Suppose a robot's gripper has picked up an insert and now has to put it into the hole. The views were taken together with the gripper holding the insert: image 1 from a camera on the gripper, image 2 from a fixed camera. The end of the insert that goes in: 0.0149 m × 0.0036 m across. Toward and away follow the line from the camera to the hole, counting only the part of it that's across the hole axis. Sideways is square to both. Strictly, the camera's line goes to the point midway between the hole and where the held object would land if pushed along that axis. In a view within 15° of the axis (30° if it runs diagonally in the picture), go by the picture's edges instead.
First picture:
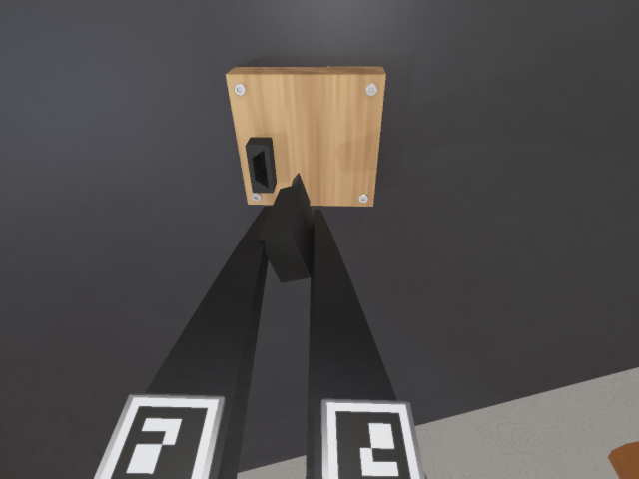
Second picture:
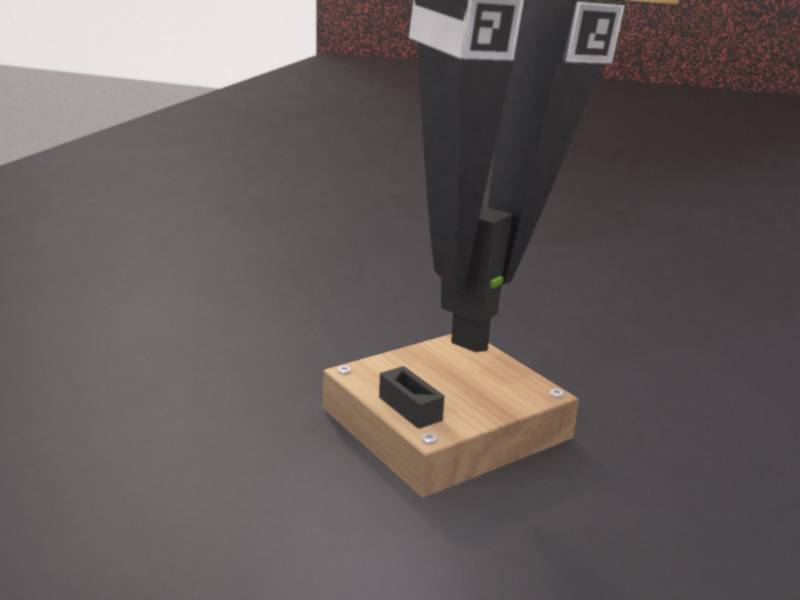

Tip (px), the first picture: (300, 187)
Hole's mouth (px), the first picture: (259, 170)
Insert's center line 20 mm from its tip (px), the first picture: (295, 212)
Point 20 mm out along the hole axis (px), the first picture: (250, 191)
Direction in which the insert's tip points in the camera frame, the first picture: [0.05, -0.61, 0.79]
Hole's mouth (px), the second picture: (411, 384)
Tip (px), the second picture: (466, 346)
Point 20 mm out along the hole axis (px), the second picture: (414, 329)
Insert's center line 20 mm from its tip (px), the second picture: (470, 291)
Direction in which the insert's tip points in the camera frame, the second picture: [-0.04, 0.91, 0.41]
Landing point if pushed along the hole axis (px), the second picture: (464, 373)
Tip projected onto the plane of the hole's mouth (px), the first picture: (303, 176)
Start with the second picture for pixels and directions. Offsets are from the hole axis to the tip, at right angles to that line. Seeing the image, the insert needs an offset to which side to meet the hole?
The left
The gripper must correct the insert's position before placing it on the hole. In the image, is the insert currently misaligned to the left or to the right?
To the right
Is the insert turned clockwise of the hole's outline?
No.
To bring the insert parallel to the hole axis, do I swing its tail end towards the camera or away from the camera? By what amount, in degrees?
0.2° away
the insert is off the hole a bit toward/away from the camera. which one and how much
away, 10 mm
